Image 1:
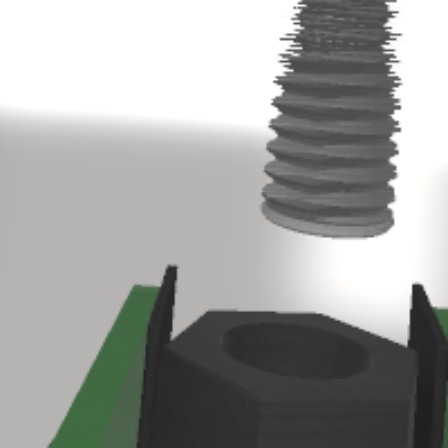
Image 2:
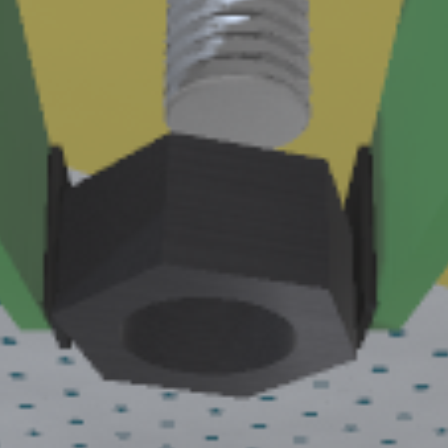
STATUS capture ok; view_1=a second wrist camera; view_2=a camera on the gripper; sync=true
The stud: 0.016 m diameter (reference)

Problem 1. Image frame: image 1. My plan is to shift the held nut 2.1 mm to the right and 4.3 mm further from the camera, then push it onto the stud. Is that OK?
No. Tilt the held nut's tail end 5 degrees further from the camera, pivoting on its leading end. Then make that move, and slide it straight on.

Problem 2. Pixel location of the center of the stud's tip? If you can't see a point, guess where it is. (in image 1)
(326, 219)

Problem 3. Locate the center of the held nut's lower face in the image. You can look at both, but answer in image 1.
(296, 348)

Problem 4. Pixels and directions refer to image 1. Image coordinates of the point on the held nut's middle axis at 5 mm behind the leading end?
(291, 399)

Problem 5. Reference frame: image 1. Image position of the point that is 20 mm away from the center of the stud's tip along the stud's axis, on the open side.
(309, 403)

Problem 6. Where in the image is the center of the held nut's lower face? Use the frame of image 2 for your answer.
(212, 212)

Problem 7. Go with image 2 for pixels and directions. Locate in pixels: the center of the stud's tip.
(237, 121)

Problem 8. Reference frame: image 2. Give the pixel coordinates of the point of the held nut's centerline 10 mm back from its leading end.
(209, 303)

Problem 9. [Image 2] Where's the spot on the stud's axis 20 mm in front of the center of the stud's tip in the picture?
(235, 298)

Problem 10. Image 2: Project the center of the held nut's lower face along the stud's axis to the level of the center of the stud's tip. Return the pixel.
(214, 100)

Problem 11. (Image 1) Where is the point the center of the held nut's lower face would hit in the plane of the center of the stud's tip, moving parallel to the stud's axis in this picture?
(307, 227)
